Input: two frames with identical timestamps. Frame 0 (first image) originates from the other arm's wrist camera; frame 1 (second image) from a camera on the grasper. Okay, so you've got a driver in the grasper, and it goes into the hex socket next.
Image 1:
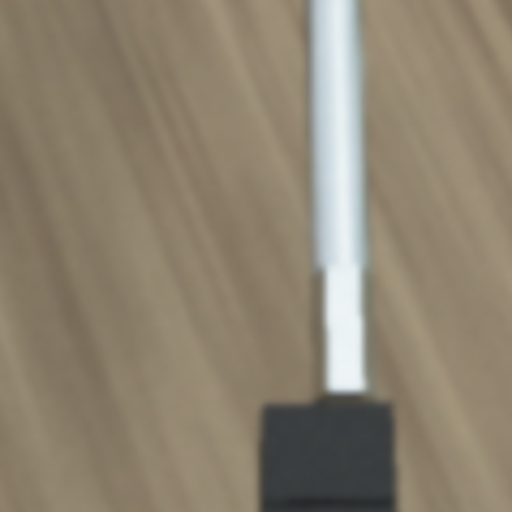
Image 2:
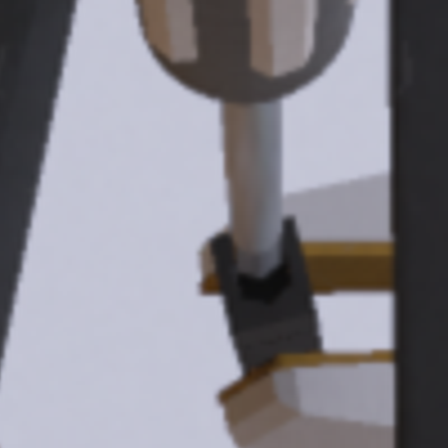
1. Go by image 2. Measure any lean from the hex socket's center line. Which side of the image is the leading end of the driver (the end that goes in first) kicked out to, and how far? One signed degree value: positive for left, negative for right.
3°

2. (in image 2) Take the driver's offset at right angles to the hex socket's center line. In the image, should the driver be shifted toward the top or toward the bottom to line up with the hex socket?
Toward the bottom
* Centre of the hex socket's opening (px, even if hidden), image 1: [325, 426]
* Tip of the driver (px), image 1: [345, 404]
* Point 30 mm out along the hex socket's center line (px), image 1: [316, 68]
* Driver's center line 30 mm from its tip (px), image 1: [334, 42]
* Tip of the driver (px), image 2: [256, 254]
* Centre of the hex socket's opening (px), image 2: [262, 274]
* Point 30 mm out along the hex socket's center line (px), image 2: [241, 186]
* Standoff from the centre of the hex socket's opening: 0.16 cm
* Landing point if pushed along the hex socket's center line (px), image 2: [257, 258]
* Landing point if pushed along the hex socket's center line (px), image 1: [345, 426]

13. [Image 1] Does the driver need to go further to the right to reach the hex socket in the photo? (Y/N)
N

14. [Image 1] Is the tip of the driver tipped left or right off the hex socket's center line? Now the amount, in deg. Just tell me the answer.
0°

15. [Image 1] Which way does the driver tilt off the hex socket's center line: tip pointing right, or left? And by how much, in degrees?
0°
